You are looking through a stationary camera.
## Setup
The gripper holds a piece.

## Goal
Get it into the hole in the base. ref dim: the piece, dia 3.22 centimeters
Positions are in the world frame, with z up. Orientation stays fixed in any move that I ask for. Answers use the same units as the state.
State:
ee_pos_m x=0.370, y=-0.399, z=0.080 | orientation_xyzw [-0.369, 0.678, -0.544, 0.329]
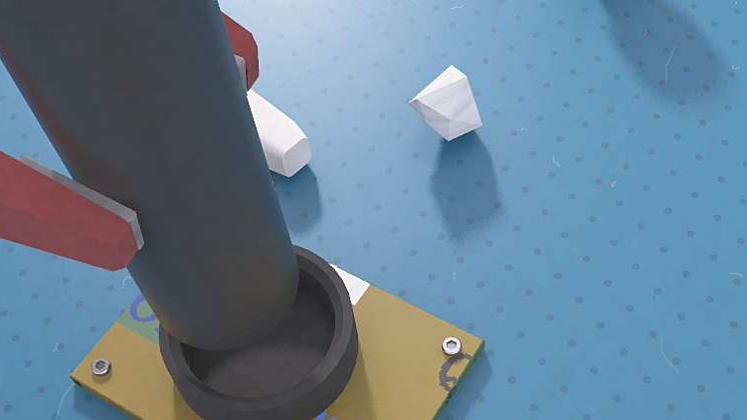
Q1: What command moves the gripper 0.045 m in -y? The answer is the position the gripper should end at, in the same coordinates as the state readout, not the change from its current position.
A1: x=0.370, y=-0.444, z=0.080
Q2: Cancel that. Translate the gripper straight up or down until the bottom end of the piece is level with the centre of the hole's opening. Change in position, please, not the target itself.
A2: x=0.000, y=0.000, z=-0.012
